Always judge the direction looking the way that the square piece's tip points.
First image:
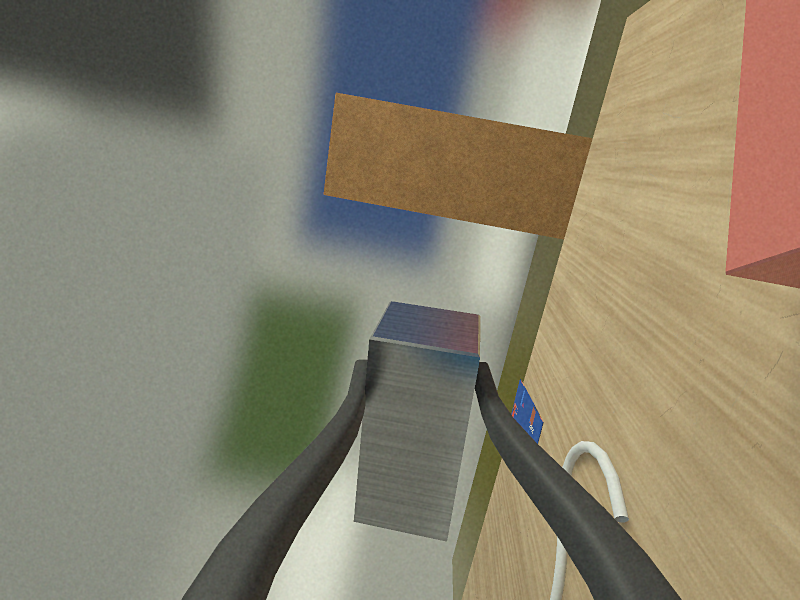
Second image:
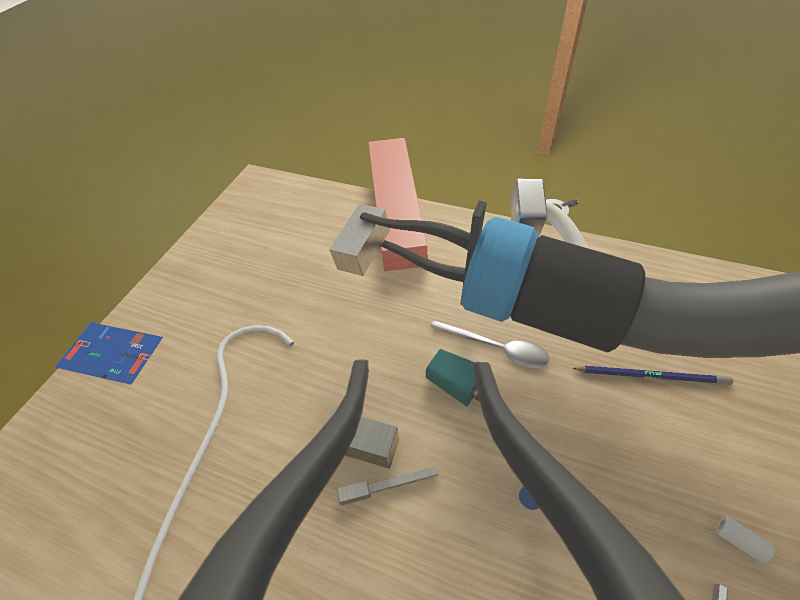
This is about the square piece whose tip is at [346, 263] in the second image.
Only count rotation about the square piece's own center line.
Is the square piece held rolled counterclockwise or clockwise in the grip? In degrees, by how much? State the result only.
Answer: Clockwise, 8°
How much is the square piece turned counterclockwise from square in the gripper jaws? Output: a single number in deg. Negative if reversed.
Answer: -8
